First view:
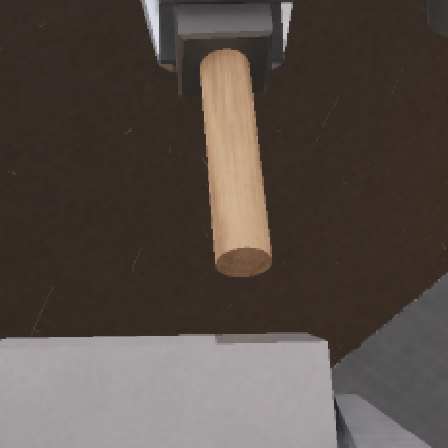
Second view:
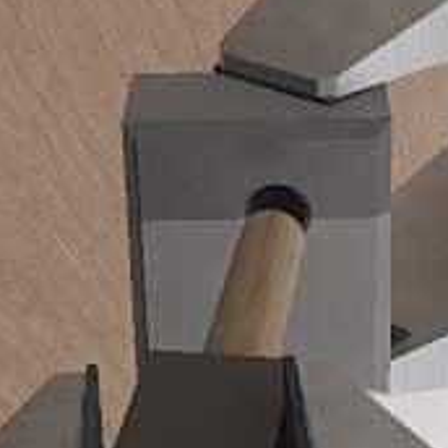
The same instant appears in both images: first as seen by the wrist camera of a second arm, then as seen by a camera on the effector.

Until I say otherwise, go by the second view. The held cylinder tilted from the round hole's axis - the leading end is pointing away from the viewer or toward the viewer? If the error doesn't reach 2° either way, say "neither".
neither

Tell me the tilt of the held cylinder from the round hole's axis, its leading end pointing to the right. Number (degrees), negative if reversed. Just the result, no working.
7

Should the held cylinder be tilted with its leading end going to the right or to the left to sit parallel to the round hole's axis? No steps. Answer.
Left

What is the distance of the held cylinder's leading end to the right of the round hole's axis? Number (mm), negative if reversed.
0

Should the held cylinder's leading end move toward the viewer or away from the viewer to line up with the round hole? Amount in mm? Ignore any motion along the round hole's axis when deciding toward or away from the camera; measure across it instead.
Away, 4 mm

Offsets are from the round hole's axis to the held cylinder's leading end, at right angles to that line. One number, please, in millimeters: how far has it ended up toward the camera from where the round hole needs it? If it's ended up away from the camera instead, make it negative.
+4 mm
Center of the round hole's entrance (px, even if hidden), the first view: [215, 370]
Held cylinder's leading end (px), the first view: [243, 262]
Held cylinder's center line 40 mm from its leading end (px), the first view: [219, 12]
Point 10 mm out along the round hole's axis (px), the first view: [211, 287]
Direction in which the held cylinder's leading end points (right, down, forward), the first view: [0.03, 0.82, -0.57]
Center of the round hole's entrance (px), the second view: [275, 215]
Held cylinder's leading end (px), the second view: [272, 238]
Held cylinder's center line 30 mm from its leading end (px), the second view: [225, 411]
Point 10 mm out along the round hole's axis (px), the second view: [275, 258]
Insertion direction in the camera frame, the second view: [0.06, -0.36, 0.93]
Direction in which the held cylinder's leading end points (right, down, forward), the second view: [0.18, -0.37, 0.91]
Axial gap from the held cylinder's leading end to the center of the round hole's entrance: 13 mm
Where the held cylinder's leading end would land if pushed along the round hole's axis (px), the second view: [272, 183]
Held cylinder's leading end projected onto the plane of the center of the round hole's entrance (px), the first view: [250, 370]

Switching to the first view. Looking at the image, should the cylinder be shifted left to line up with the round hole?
Yes
